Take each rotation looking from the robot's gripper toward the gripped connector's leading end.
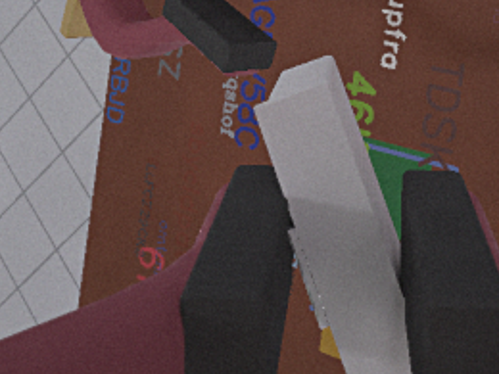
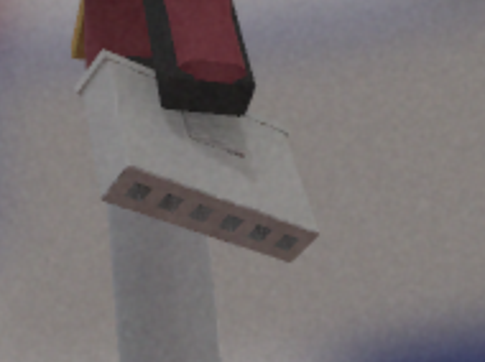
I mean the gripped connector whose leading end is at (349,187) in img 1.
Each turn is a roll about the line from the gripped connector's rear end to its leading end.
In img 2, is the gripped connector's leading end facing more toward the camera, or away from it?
toward
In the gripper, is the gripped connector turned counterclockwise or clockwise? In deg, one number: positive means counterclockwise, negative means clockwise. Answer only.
21
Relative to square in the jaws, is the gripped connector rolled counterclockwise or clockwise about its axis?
counterclockwise
